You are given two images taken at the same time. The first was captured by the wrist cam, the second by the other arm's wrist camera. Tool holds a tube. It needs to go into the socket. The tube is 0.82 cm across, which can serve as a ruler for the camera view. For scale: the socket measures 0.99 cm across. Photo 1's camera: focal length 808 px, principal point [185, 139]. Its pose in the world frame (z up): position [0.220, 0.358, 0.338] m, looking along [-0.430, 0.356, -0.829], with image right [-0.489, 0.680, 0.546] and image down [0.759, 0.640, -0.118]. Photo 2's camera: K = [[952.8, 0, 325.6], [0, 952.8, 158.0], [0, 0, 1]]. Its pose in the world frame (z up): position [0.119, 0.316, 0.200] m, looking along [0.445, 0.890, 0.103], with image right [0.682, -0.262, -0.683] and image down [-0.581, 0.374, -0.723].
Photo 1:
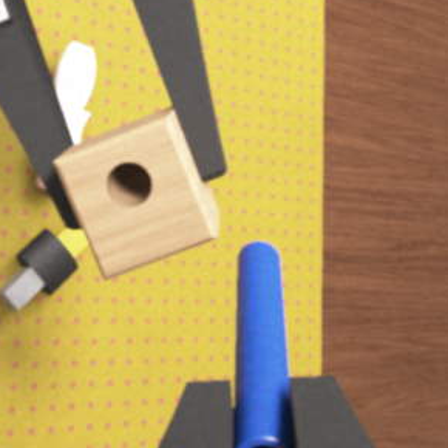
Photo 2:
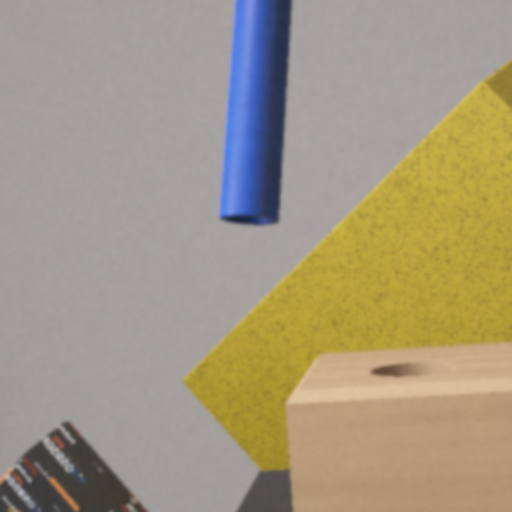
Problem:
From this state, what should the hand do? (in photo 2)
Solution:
Tilt the tube's rear end 6.9° left and 10.3° to the near side, pivoting on its leading end. Move the tube 18.9 mm right and 21.9 mm to the near side. Then guide it straight in.
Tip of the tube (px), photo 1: [258, 260]
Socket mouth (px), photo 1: [129, 184]
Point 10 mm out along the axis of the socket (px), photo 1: [123, 194]
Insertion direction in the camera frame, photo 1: [0.05, -0.14, 0.99]
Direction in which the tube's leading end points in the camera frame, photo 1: [0.07, -0.35, 0.93]
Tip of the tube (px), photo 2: [249, 220]
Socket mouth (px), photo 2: [414, 368]
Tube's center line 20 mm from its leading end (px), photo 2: [258, 81]
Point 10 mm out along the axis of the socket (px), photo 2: [407, 279]
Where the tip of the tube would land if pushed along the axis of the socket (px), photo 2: [258, 354]
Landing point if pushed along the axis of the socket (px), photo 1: [254, 235]
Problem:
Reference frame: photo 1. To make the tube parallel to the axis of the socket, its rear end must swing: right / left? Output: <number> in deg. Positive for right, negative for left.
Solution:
1.5
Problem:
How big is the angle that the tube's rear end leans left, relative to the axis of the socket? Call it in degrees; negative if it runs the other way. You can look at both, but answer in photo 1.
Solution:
1.5
